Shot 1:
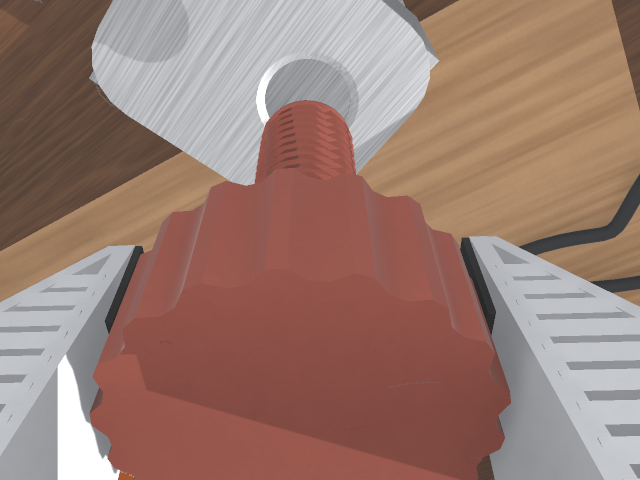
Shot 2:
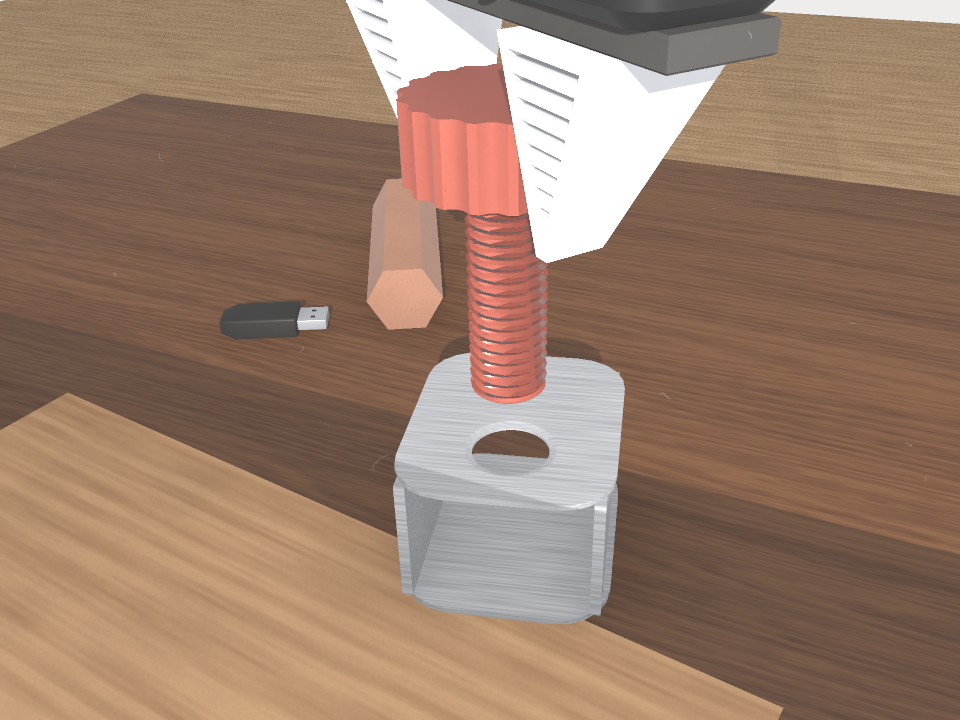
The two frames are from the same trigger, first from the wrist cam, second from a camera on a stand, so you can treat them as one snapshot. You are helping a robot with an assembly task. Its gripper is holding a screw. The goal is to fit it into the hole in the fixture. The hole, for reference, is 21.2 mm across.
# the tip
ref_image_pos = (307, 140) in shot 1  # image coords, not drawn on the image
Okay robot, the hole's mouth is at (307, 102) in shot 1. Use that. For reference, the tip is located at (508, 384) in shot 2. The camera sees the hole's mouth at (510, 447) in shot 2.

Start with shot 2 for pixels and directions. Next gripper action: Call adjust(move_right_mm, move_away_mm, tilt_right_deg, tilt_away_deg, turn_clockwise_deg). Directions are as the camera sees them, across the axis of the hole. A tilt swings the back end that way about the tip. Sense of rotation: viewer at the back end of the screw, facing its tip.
adjust(0.4, 0.2, 0, 0, 0)
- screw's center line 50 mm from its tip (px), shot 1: (303, 285)
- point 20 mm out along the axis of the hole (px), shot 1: (307, 138)
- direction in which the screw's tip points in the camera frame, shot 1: [0.00, -0.59, 0.81]
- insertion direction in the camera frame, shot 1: [-0.01, -0.59, 0.81]
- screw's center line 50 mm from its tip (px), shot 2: (506, 204)
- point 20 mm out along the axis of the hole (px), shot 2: (509, 385)
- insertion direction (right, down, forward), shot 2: [0.03, 0.86, 0.52]
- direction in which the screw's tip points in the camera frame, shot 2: [0.03, 0.86, 0.52]
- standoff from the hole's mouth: 21 mm
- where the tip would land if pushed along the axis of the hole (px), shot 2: (509, 448)
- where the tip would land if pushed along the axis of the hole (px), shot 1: (307, 104)
